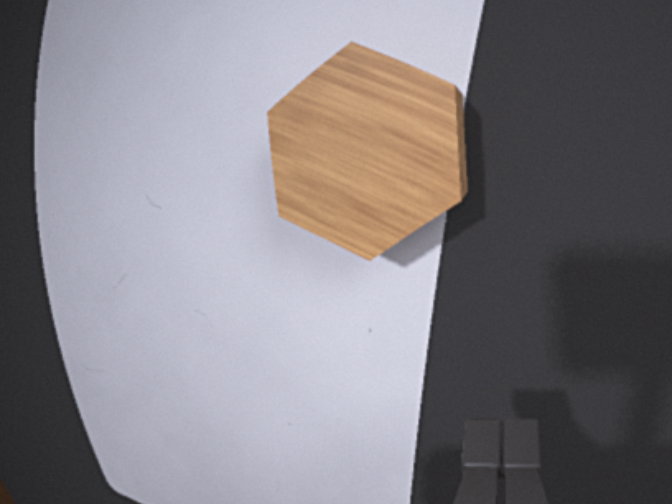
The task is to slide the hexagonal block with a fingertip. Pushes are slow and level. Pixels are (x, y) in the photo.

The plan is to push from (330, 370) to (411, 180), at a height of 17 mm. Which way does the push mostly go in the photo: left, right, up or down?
up

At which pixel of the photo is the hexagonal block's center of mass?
(369, 150)

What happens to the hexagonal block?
It slides, and turns counterclockwise by about 30° (seen from above).
